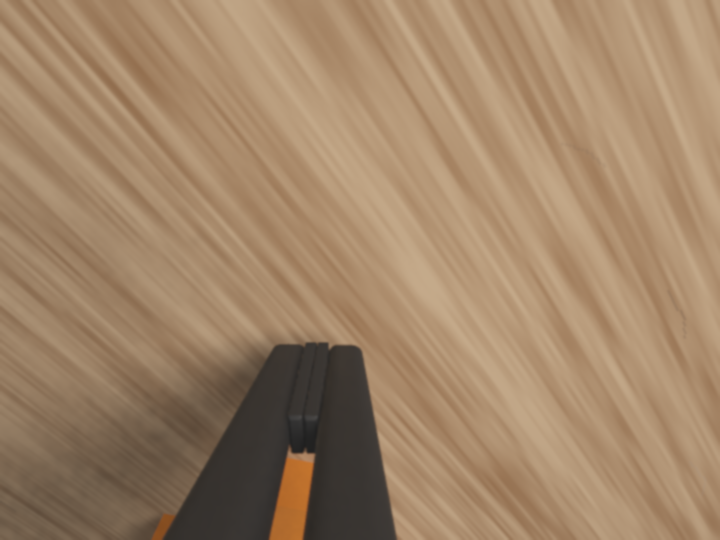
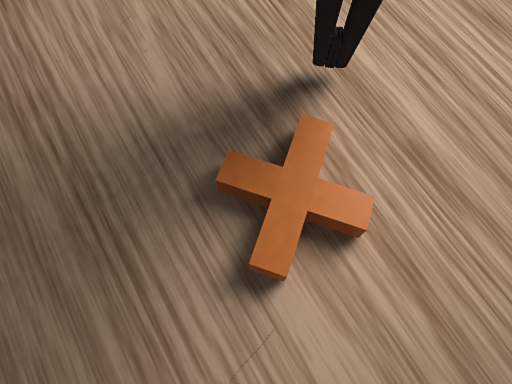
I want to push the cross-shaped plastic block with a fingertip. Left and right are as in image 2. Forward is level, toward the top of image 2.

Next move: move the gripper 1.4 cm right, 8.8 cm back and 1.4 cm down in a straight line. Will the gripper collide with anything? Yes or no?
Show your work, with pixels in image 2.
Path of the gripper's tip: (329, 62) to (363, 219)
Height above the table: 0.9 cm to -0.5 cm
After 4.1 cm, a finger hits the cross-shaped plastic block at (332, 124).
Answer: Yes
